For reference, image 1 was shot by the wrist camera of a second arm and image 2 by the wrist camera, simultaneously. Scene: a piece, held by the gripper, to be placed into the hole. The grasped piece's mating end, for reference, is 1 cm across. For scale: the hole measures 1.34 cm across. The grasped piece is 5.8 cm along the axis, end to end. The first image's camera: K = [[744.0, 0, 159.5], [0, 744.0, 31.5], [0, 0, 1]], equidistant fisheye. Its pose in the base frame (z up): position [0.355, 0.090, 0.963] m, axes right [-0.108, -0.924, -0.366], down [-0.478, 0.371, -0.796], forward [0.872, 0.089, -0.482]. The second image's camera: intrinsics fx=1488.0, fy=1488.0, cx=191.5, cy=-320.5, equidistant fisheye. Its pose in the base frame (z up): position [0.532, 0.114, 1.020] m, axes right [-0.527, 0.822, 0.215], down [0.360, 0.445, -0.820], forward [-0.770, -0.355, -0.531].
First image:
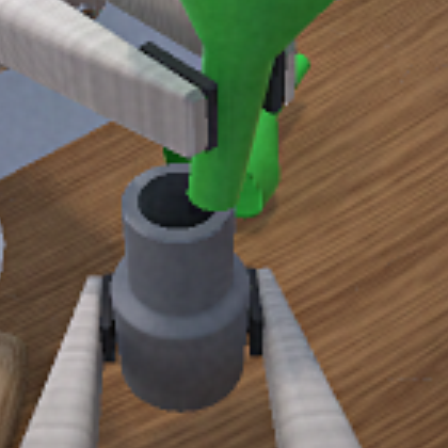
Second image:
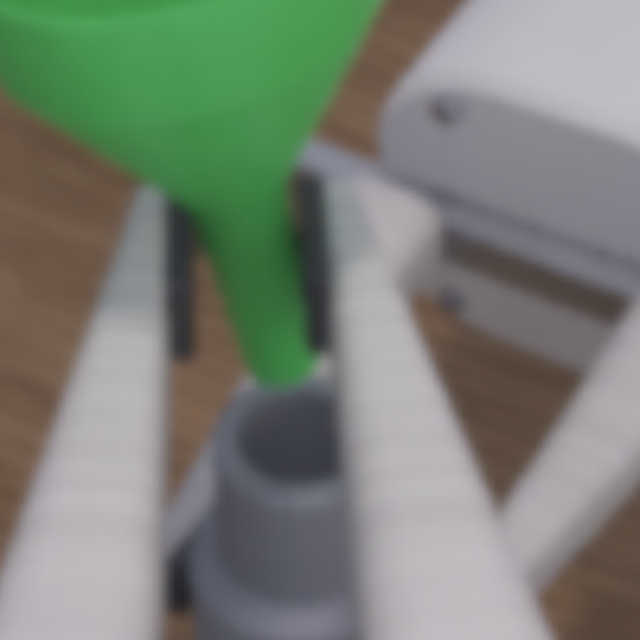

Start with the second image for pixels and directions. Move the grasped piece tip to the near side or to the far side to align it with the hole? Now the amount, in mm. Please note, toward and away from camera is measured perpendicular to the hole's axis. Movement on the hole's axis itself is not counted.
7 mm to the near side

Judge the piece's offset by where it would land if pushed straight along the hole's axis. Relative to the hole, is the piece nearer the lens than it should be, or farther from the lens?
Farther

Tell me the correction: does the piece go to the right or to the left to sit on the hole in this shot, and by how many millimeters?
To the right, 2 millimeters

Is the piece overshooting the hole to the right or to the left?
left
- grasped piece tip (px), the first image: (213, 195)
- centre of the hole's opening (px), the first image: (178, 199)
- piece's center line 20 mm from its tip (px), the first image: (233, 83)
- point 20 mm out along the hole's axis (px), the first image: (175, 102)
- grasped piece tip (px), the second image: (282, 360)
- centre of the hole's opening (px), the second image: (300, 436)
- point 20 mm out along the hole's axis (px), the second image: (300, 306)
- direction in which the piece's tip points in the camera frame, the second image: [0.22, 0.92, 0.33]
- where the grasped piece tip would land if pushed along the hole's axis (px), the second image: (283, 391)
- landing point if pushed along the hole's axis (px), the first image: (213, 217)
